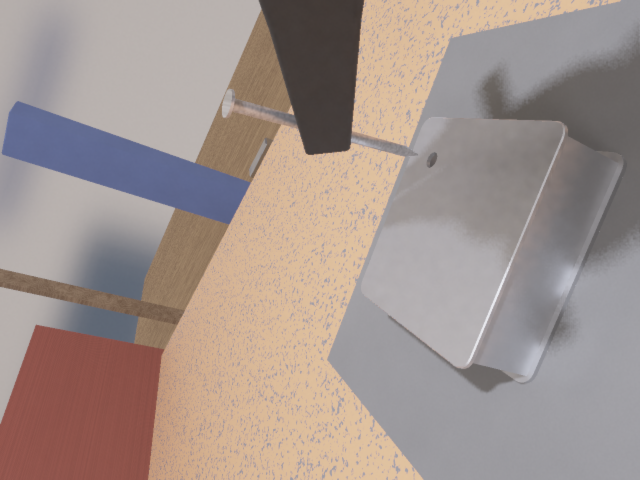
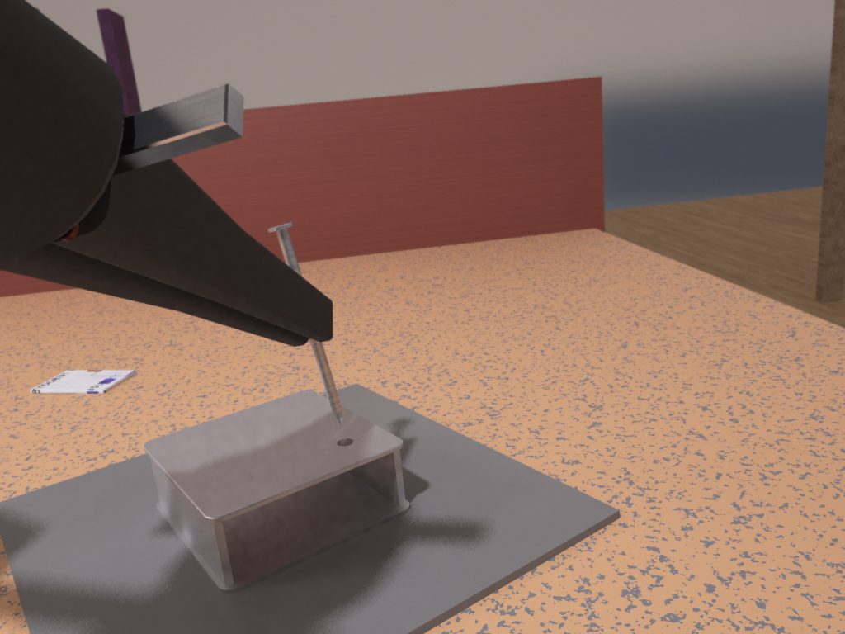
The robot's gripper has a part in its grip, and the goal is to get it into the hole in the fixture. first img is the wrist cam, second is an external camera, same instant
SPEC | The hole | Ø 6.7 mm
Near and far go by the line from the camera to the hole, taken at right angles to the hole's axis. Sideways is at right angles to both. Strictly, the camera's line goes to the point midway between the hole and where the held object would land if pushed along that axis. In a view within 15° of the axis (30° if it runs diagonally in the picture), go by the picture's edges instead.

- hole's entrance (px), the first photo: (431, 160)
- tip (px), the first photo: (417, 154)
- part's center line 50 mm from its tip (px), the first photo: (308, 125)
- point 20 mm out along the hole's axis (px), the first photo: (391, 142)
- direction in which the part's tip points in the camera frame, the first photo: [0.86, 0.13, 0.49]
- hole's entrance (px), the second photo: (345, 442)
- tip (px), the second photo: (341, 425)
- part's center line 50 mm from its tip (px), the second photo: (304, 304)
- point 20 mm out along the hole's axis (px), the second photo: (339, 395)
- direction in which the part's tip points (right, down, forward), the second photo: [0.25, 0.94, 0.23]
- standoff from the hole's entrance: 7.3 mm
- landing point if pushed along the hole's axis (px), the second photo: (344, 442)
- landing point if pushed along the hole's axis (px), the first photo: (431, 161)
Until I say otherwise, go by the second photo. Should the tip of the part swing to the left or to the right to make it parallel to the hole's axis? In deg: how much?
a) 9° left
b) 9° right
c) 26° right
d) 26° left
a
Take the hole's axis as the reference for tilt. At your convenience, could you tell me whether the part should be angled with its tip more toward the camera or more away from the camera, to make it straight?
Away
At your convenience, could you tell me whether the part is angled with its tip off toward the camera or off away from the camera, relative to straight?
Toward
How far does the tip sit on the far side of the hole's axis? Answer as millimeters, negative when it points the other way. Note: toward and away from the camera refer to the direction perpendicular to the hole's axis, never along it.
0.2
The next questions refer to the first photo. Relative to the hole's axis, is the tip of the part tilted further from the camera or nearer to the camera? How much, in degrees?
further, 7°
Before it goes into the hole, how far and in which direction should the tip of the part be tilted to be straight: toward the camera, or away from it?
7° toward the camera
